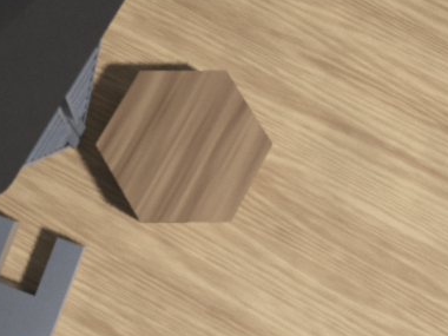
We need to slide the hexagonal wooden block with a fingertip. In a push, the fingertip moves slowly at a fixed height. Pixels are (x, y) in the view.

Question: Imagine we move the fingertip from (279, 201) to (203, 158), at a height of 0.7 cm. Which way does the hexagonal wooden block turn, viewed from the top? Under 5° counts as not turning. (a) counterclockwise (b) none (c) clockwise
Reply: b
